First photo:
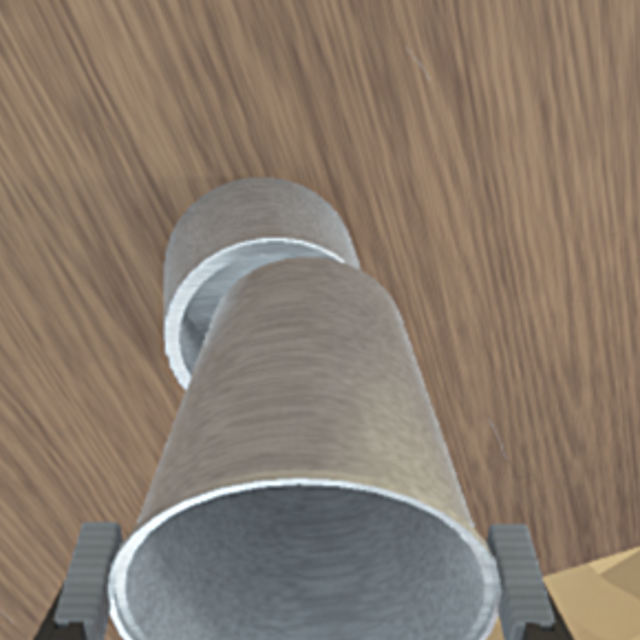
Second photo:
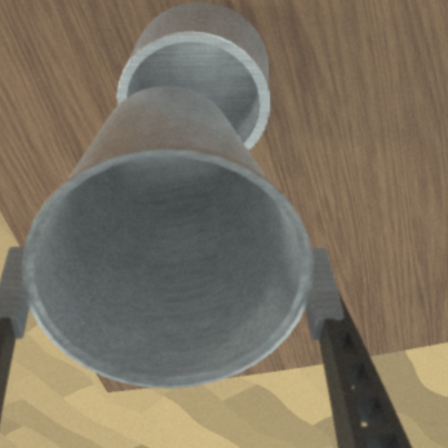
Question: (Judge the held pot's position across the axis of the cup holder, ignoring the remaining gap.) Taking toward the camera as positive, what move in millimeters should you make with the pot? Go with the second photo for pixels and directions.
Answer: 10.2 mm
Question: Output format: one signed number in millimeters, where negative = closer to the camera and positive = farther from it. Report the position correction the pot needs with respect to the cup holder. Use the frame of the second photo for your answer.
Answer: -10.2
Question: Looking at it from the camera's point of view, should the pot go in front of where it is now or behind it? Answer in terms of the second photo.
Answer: front
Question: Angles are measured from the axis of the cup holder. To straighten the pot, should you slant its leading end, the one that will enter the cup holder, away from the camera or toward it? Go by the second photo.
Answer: toward
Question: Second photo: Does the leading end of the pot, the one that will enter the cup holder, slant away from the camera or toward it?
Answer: away
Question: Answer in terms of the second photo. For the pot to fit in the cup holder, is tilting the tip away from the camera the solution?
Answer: No
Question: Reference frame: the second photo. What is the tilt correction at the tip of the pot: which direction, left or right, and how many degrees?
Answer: Right, 6°
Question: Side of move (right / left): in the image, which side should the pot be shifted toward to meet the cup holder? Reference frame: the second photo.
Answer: Right
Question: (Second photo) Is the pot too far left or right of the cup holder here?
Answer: left
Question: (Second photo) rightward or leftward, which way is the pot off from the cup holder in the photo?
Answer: leftward
